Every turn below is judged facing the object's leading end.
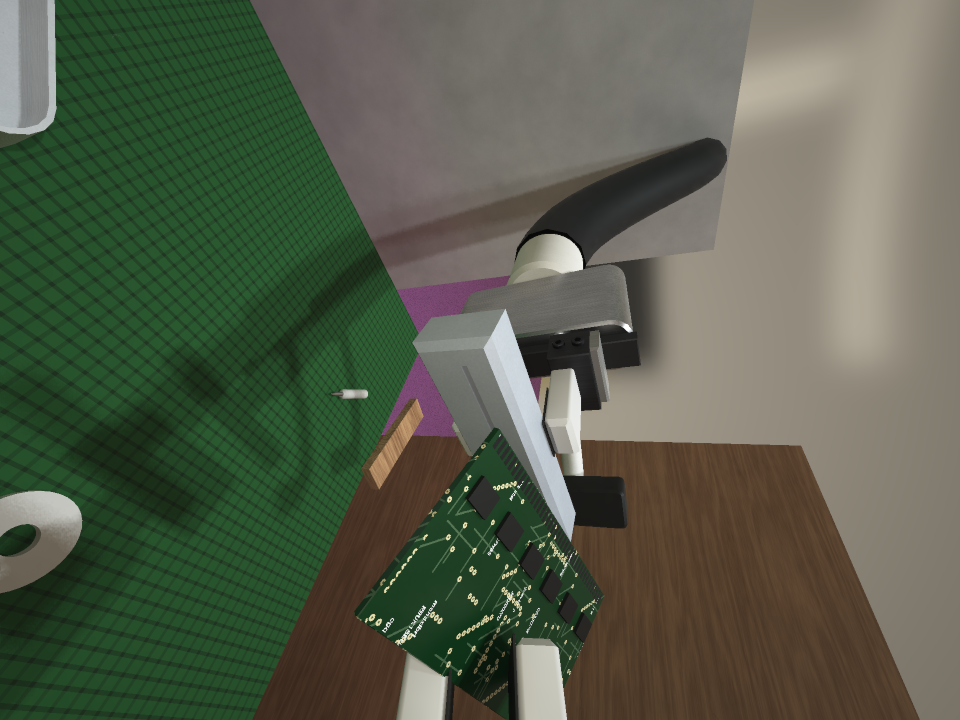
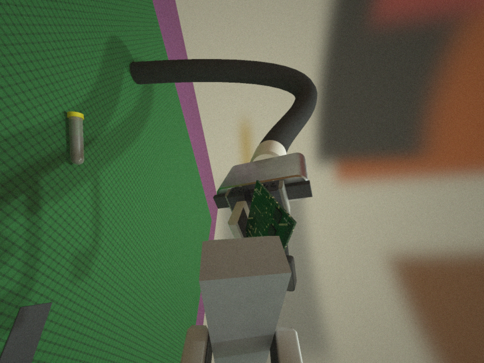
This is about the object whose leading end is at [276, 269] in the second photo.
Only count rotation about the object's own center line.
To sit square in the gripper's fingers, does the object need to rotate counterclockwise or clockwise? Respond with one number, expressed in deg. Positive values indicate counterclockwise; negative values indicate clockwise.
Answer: +33
